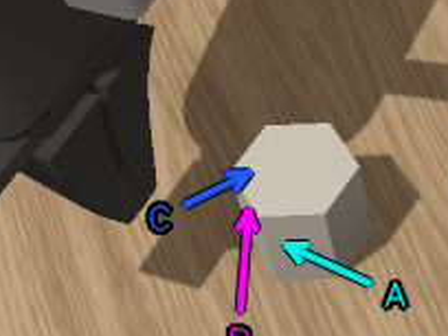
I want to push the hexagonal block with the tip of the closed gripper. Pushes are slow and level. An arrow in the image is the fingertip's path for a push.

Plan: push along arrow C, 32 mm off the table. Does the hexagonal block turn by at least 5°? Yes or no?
Yes
